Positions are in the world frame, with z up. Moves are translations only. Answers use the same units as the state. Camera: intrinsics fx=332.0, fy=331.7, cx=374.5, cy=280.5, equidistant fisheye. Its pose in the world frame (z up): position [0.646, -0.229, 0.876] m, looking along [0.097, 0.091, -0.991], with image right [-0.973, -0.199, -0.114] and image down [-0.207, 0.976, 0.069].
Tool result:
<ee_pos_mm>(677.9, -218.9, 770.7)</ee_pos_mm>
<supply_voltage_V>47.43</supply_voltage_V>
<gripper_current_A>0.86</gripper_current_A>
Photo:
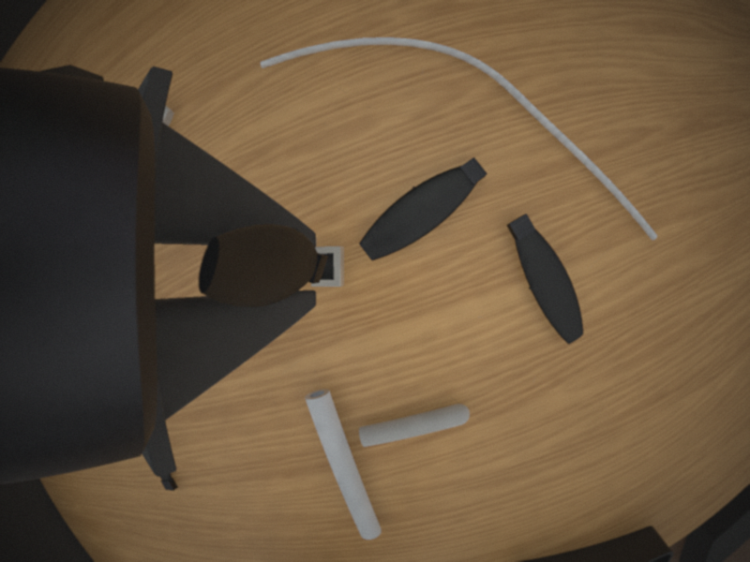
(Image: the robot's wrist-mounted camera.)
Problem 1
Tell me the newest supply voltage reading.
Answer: 47.43 V
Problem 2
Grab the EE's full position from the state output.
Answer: (677.9, -218.9, 770.7)
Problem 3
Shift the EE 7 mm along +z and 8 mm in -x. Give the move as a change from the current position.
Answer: (-8.0, 0.0, 7.0)
